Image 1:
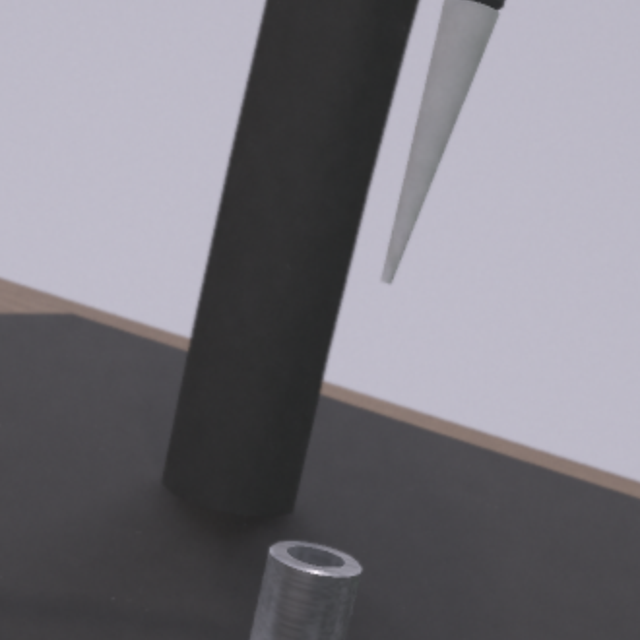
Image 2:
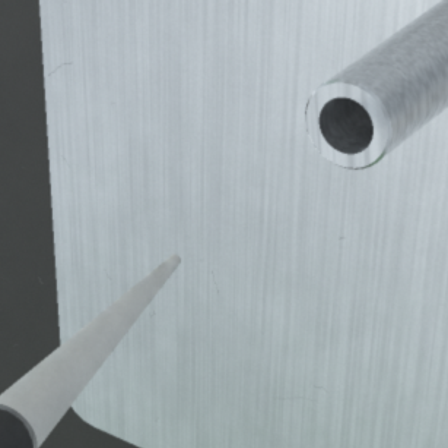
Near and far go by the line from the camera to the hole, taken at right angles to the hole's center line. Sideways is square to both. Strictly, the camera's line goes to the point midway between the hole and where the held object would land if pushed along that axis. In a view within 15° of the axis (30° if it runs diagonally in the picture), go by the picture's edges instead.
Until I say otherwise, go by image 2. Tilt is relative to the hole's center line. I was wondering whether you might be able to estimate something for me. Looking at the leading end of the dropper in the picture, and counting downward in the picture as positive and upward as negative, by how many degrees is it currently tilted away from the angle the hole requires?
-6.5°
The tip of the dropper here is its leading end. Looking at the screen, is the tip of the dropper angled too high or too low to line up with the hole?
Too high
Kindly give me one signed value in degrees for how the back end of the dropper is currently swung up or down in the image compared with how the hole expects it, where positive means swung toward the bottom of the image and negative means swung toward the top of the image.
+6.5°
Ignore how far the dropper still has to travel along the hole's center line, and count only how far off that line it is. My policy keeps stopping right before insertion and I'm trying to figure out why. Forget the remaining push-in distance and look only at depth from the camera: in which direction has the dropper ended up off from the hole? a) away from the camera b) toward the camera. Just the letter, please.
a
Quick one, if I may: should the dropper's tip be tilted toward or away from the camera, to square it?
Toward
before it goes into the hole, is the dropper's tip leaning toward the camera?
no
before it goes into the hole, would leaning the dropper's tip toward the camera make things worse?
no
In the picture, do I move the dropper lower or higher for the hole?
Move it higher in the picture.
